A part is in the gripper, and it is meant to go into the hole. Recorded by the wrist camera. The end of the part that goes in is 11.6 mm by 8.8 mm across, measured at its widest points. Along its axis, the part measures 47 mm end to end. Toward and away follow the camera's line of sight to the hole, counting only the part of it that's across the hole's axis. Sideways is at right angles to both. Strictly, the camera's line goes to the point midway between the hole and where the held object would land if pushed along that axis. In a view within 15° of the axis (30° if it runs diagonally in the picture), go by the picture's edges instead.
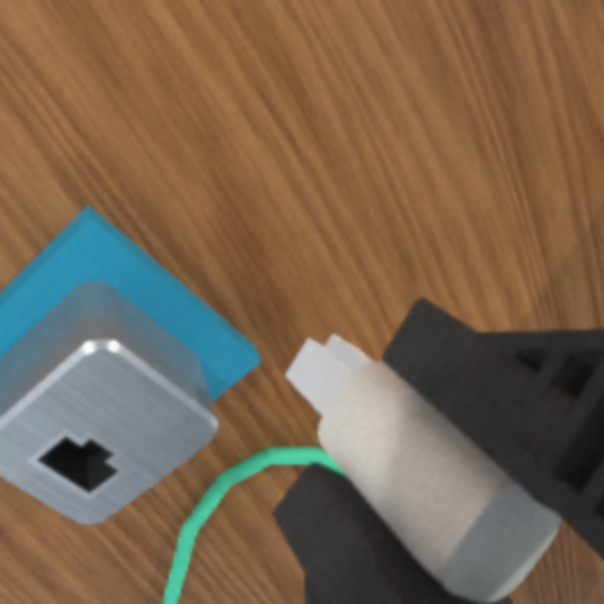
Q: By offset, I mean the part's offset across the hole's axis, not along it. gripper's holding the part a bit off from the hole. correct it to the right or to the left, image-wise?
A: to the left
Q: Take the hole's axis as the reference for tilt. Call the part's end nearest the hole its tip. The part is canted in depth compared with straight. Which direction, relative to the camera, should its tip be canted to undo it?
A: Toward the camera
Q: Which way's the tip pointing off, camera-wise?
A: Away from the camera.
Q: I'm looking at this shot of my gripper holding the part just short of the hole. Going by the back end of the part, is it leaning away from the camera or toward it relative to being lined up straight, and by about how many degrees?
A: Toward the camera, 11°
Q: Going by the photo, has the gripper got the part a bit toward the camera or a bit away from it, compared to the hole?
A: A bit toward the camera, 8.2 mm.
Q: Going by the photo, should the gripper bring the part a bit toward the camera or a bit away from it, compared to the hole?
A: A bit away from the camera, 8.2 mm.
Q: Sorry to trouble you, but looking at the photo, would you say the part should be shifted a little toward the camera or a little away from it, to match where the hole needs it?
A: away
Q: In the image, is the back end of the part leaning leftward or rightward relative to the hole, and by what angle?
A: Rightward, 9°
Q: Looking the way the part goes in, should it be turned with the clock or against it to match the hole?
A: With it
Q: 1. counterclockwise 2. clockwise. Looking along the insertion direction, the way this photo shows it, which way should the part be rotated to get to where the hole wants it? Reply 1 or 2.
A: 2
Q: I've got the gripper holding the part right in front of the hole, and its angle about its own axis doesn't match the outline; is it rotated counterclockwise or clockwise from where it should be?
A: It's rotated 12° counterclockwise from where it should be.
